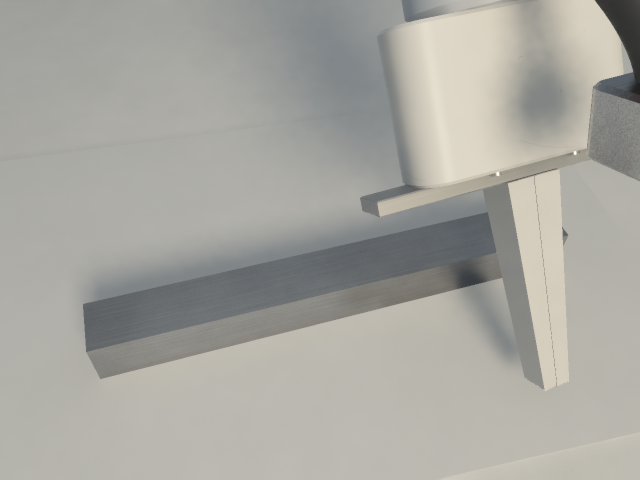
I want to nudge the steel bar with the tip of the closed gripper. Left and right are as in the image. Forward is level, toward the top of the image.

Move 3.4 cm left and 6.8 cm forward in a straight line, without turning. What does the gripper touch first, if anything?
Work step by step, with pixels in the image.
Path of the gripper's tip: [546, 382] to [446, 259]
Height above the table: 1.4 cm to 1.4 cm
After 5.0 cm, a finger hits the steel bar at [476, 257].
Answer: The steel bar
